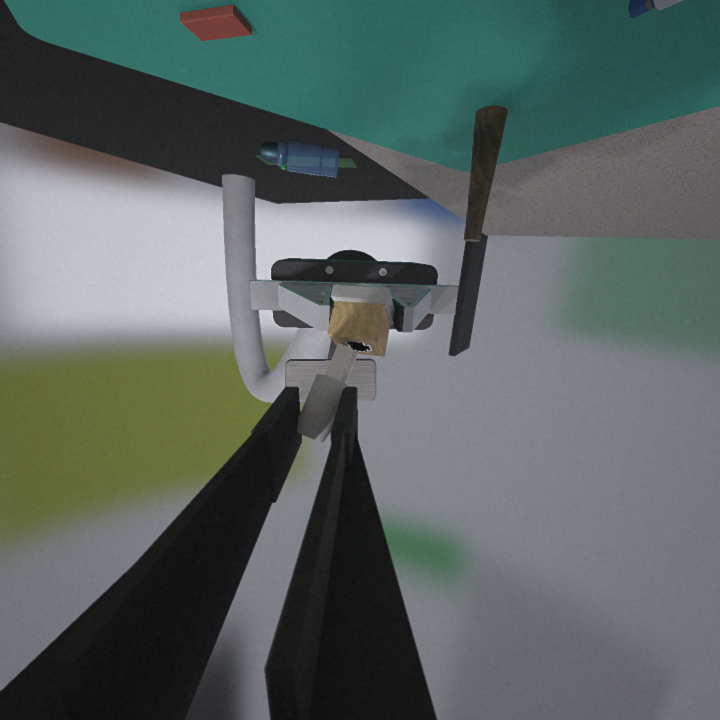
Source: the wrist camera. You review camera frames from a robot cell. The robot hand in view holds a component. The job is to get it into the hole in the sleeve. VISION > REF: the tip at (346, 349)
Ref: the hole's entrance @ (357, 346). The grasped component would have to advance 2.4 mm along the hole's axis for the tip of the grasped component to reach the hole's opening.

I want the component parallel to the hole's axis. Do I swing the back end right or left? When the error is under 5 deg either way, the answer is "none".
right
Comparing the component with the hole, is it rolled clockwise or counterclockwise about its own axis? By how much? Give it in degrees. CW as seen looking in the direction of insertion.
13 deg clockwise
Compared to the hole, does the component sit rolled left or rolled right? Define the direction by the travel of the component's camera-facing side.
right
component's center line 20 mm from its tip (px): (328, 391)
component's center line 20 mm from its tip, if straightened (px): (337, 393)
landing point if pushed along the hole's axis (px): (347, 344)
